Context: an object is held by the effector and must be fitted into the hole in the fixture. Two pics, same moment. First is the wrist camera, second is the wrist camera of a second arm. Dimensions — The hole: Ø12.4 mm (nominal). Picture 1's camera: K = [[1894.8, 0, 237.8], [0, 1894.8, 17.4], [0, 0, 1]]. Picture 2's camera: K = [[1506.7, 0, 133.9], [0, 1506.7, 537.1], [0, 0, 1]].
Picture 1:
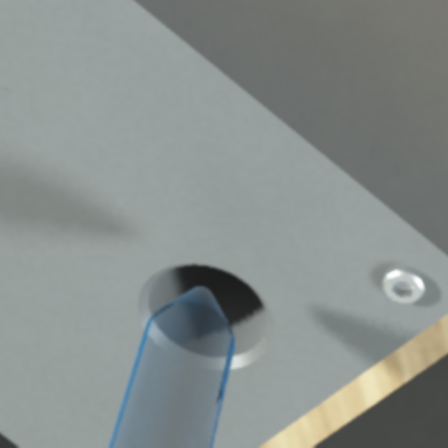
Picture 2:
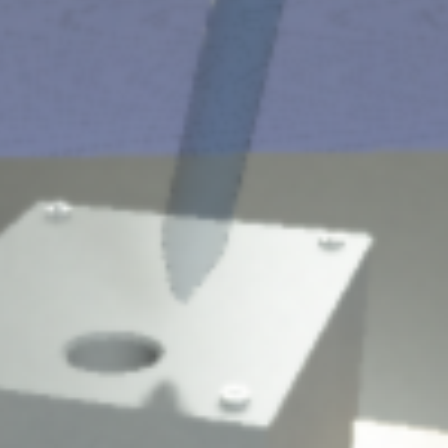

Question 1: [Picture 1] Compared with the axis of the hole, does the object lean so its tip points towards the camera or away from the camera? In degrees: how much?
10.7° away

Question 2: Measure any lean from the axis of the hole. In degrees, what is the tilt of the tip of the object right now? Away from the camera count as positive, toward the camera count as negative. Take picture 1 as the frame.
+10.7°

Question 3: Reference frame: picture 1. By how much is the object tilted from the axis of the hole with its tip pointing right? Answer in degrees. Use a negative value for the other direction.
-3.1

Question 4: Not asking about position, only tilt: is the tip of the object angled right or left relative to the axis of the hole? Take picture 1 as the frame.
Left

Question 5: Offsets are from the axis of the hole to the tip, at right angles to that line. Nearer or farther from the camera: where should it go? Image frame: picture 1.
farther

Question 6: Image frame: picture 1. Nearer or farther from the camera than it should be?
nearer
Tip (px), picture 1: (201, 296)
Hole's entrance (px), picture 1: (205, 317)
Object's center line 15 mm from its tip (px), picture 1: (176, 388)
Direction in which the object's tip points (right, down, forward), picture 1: [0.13, -0.41, 0.90]
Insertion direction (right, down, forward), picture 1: [0.23, -0.54, 0.81]
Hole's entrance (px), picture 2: (112, 351)
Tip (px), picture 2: (180, 298)
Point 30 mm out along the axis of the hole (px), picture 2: (110, 127)
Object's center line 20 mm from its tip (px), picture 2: (213, 153)
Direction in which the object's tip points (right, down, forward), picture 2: [-0.19, 0.83, 0.53]
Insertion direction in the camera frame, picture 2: [0.00, 0.86, 0.51]
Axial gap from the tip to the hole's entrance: 7 mm
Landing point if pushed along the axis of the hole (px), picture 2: (179, 345)
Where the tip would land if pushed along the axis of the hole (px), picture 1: (218, 250)

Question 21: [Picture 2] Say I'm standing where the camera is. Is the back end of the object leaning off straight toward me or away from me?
Toward

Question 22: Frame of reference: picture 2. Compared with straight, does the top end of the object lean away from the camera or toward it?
toward

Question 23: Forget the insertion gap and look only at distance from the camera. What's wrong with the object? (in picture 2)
Too far from the camera.

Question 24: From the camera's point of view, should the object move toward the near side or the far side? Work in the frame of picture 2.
Toward the near side.
